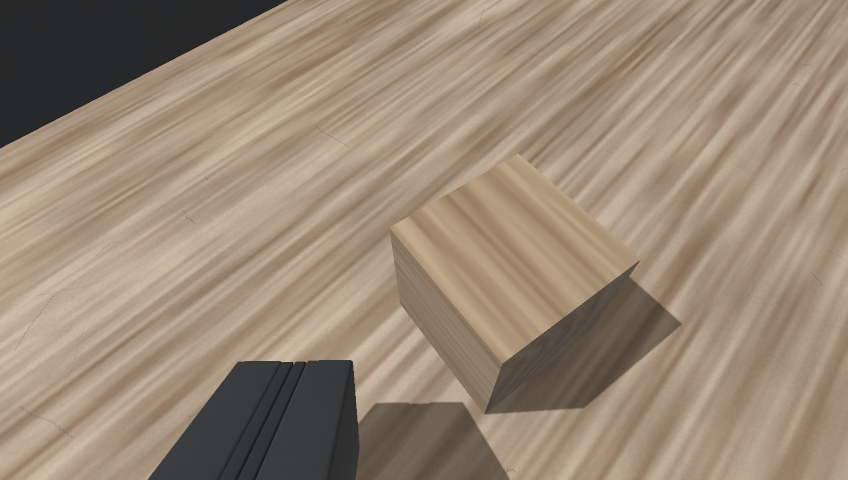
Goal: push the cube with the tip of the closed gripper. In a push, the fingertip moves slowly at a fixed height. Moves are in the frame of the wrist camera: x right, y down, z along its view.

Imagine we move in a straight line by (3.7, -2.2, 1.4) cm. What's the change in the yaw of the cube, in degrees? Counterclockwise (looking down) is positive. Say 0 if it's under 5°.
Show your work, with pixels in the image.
The push goes from (300, 407) to (462, 296).
In the image, it goes mostly right.
The center of mass is at (501, 285). Projected to the push's height, it's at (505, 268).
The push's line passes through the center of mass.
Pushing right, through the center of mass, slides it with almost no turn.
Answer: 0

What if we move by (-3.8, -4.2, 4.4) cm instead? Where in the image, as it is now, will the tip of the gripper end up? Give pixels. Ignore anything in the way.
(217, 224)

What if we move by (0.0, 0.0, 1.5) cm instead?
(316, 385)
